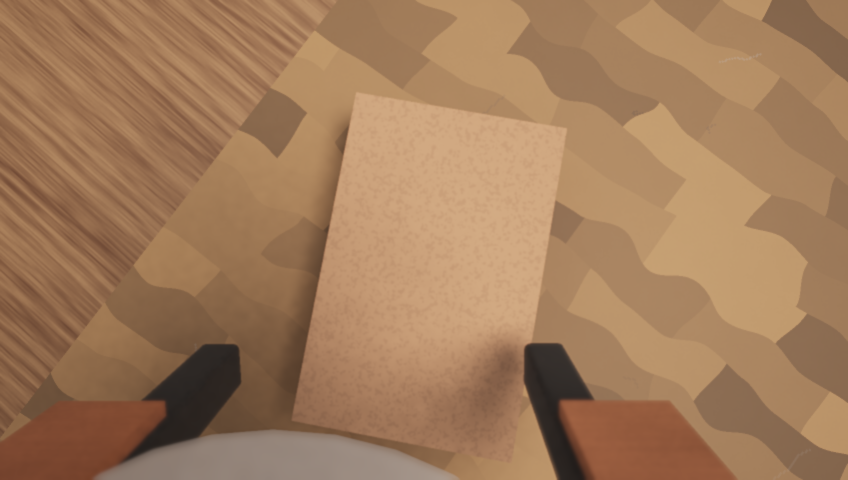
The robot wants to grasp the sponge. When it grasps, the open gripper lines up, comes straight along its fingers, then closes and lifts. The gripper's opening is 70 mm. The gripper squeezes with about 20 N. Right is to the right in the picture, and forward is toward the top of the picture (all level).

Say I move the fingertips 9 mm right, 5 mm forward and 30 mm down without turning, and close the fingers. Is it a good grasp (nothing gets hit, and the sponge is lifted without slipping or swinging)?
Yes

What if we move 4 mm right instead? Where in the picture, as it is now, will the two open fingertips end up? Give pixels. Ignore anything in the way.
(257, 363) and (539, 363)
